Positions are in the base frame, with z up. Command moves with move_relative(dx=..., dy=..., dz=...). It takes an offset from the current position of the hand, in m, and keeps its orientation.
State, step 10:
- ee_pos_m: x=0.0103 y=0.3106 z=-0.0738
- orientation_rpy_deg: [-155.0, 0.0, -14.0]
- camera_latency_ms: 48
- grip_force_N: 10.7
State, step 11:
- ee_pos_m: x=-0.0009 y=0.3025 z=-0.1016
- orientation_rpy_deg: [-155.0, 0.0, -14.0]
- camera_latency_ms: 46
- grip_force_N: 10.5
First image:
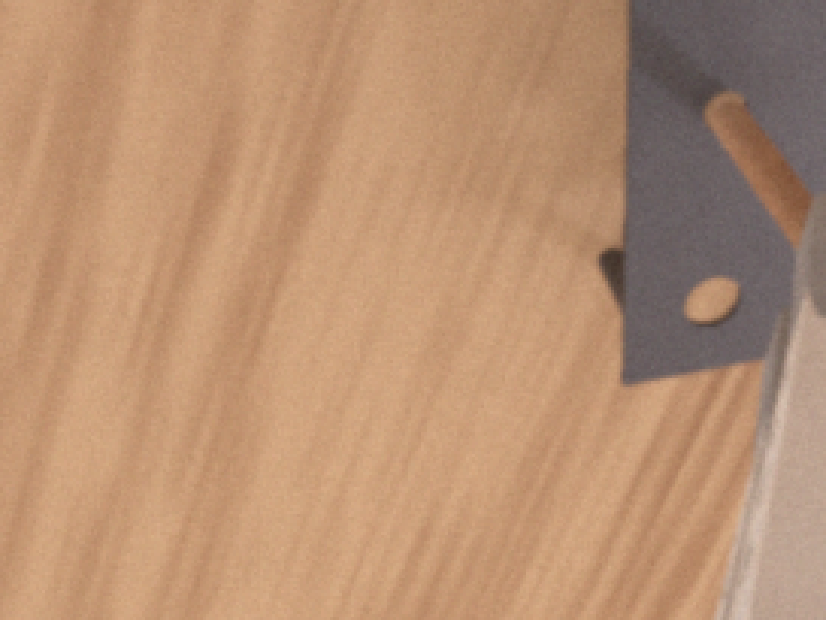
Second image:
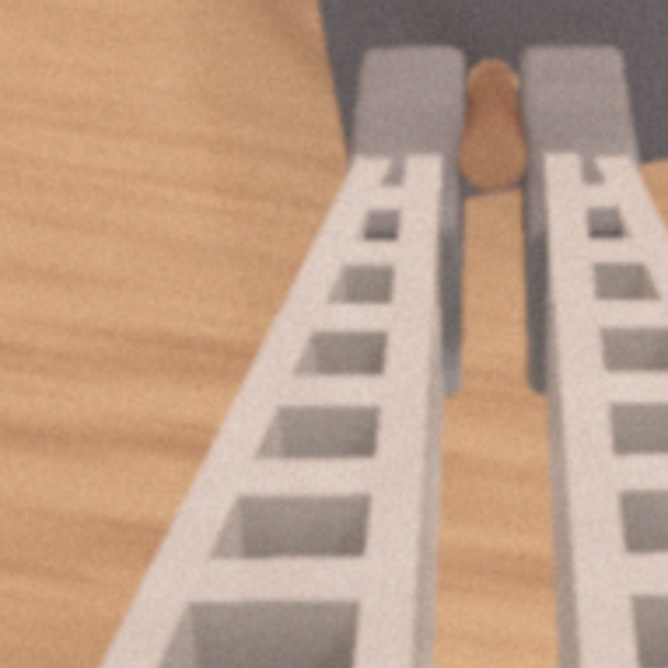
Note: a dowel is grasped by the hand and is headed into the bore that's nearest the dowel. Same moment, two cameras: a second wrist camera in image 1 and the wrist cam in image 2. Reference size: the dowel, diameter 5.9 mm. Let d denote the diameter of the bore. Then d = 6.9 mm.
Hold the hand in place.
move_relative(dx=0.0000, dy=0.0000, dz=0.0000)

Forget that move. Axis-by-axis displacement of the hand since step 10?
x=-0.0112 y=-0.0081 z=-0.0278
